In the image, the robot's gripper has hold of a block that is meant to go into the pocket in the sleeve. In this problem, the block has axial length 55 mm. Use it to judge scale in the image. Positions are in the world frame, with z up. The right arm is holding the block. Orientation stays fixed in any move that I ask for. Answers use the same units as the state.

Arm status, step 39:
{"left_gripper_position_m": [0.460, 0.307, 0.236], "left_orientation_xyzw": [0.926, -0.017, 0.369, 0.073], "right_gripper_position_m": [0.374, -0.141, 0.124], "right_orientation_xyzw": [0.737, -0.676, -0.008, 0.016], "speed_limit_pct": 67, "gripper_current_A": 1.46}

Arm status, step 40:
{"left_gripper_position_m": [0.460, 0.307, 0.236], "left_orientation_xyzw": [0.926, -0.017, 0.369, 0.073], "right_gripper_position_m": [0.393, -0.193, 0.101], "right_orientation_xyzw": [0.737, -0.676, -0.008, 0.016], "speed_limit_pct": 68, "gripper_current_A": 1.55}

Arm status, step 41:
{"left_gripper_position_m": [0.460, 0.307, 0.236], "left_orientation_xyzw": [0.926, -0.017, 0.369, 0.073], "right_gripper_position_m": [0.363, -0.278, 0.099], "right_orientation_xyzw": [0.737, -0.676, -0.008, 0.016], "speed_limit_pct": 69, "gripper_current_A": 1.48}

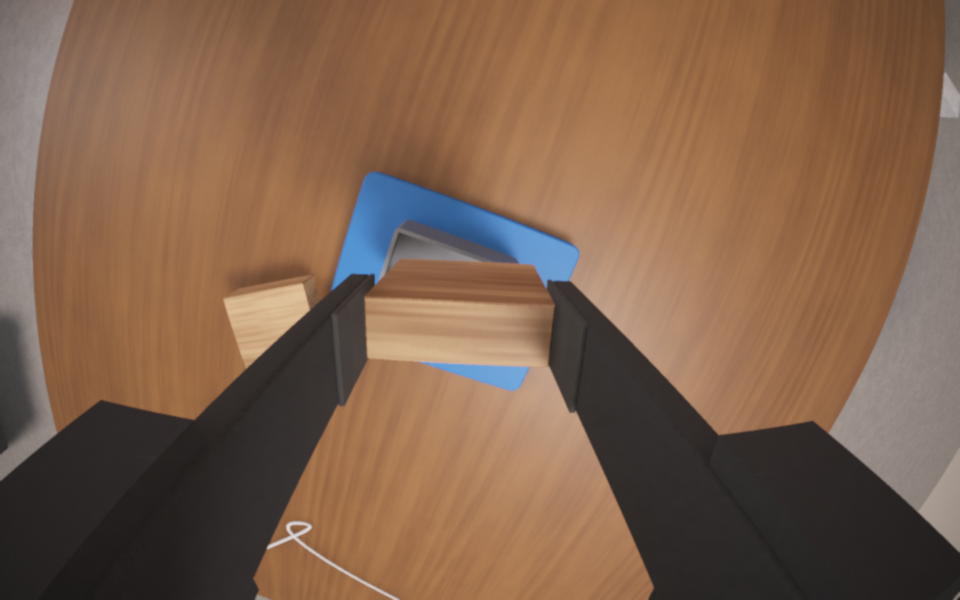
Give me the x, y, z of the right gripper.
[0.363, -0.278, 0.099]
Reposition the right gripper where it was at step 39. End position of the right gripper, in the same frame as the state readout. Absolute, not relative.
[0.374, -0.141, 0.124]
